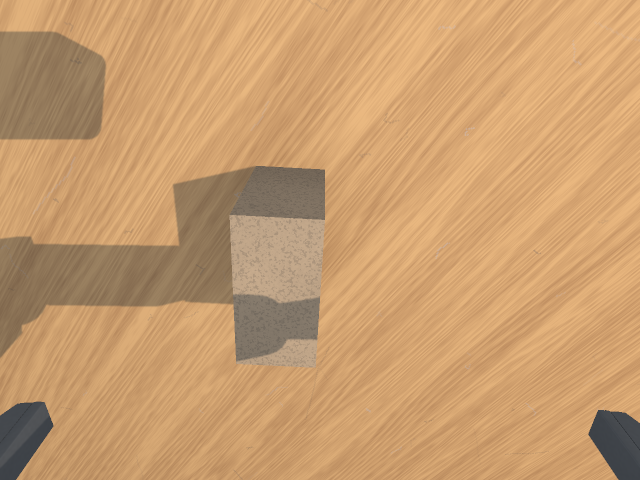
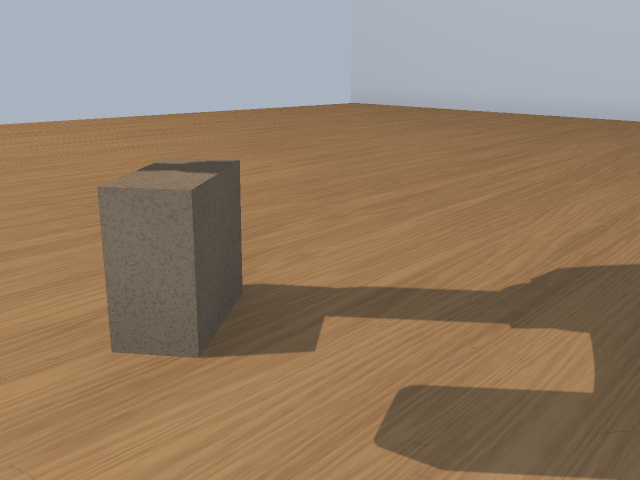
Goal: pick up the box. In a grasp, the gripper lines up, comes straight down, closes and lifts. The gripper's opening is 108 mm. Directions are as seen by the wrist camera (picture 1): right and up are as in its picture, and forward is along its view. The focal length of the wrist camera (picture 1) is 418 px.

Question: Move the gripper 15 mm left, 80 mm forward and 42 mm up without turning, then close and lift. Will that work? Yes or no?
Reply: Yes

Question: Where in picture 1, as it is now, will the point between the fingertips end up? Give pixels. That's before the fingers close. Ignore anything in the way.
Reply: (281, 221)

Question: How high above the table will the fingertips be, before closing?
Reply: 25 mm
